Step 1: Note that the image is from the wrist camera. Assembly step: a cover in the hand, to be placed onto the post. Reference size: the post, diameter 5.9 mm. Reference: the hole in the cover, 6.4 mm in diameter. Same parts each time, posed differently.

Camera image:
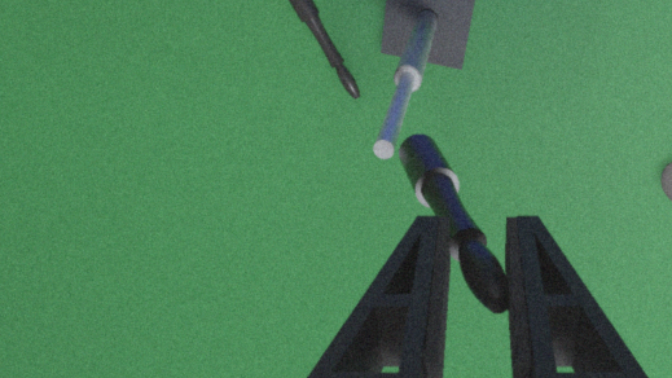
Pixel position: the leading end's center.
[418, 152]
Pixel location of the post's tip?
[383, 149]
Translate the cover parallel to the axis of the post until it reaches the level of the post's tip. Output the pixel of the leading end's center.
[418, 149]

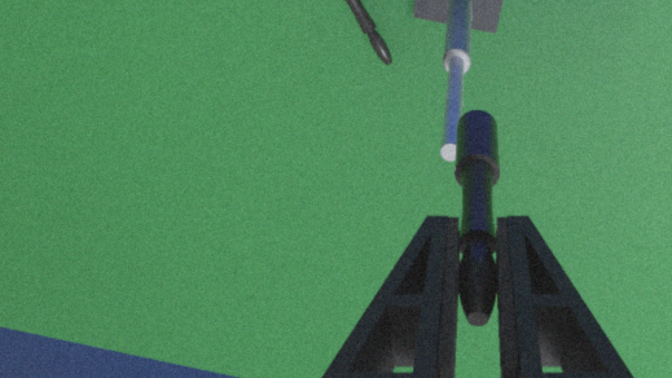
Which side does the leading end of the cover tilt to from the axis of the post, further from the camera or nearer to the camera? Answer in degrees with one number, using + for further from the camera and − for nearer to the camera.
-1
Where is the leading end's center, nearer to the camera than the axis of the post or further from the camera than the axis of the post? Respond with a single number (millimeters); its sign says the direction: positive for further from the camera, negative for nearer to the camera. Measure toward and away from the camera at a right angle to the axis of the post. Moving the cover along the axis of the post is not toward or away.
-9.5
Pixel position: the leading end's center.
[477, 127]
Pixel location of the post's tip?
[450, 152]
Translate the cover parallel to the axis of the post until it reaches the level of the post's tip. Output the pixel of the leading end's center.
[477, 124]

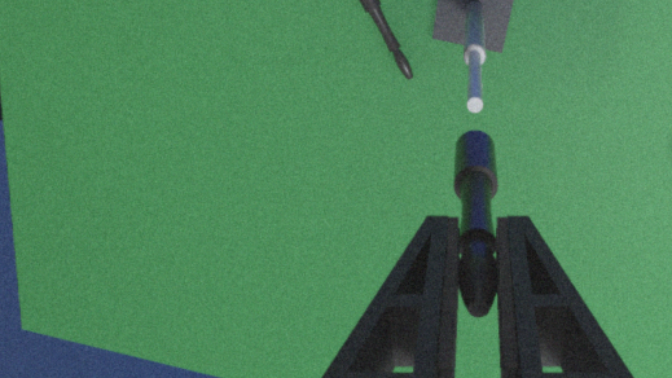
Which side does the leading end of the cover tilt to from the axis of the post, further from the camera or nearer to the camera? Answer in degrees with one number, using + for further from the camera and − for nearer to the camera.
0
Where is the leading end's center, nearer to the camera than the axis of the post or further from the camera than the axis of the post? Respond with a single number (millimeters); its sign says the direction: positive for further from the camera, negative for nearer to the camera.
-6.8
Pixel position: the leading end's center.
[475, 148]
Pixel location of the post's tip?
[475, 105]
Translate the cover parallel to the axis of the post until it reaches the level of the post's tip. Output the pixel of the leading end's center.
[474, 87]
